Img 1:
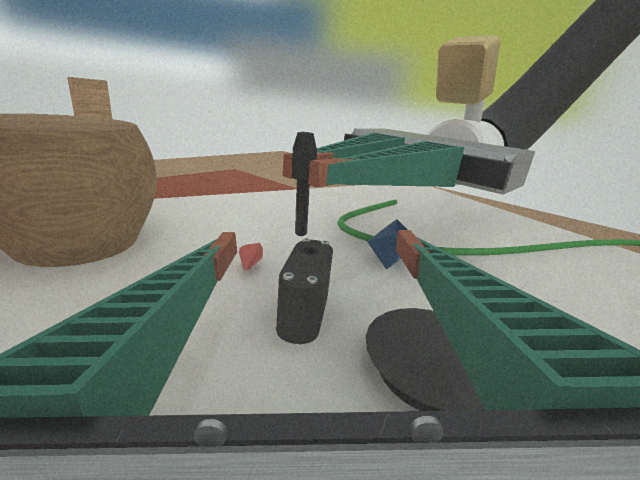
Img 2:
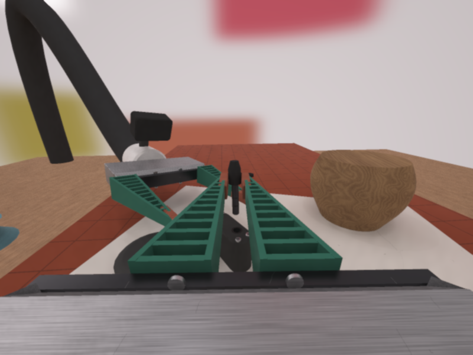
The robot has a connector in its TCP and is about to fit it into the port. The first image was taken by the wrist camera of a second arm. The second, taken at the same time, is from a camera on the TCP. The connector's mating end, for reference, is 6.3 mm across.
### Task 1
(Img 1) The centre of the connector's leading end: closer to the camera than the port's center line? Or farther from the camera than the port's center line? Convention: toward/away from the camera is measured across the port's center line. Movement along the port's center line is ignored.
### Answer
closer
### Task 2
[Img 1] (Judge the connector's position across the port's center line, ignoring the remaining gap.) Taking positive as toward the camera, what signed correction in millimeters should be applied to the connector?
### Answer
-6.5 mm
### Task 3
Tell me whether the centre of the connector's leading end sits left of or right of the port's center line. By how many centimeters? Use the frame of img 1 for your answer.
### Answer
0.51 cm left
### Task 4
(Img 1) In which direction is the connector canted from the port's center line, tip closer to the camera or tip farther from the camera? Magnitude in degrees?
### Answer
3° farther
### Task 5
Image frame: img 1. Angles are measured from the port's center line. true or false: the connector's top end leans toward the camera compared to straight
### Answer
true
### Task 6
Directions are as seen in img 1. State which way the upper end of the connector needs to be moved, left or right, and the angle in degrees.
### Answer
Right, 2 degrees
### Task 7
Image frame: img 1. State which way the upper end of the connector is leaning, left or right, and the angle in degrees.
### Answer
Left, 2 degrees
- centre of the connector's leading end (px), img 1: [300, 234]
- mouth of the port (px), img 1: [309, 250]
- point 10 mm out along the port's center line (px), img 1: [310, 233]
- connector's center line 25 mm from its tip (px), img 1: [303, 187]
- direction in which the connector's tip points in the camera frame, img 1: [-0.07, 0.89, 0.44]
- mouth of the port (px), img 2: [236, 230]
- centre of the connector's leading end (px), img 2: [235, 214]
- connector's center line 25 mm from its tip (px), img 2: [235, 188]
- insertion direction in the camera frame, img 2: [0.01, 0.94, 0.34]
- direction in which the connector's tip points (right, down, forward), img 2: [0.03, 0.96, 0.28]
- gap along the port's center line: 1.18 cm
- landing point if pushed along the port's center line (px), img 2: [235, 224]
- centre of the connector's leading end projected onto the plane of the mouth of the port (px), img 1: [299, 255]
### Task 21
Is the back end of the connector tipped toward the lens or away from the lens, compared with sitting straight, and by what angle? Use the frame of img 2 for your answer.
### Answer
Away from the lens, 4°
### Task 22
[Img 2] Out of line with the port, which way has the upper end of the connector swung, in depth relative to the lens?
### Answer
Away from the lens
